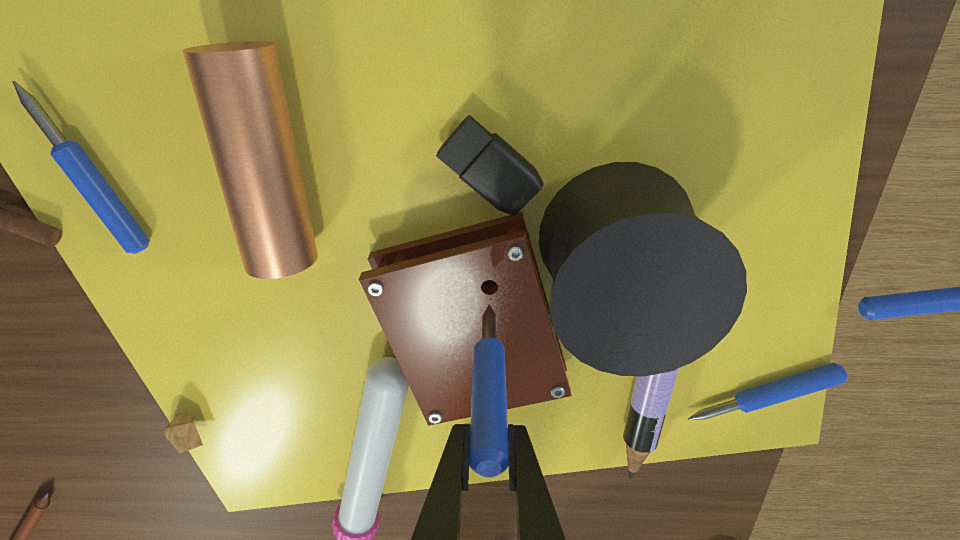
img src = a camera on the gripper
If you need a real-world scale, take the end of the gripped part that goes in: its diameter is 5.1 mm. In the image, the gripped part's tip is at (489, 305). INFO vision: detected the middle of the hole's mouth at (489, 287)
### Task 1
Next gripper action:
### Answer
It's lined up and straight, so guide it straight in.
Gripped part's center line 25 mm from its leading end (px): (489, 346)
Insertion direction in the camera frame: [0.02, -0.48, 0.88]
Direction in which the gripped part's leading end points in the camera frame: [0.02, -0.48, 0.88]
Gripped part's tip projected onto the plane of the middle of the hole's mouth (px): (489, 286)
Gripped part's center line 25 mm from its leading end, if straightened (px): (489, 346)
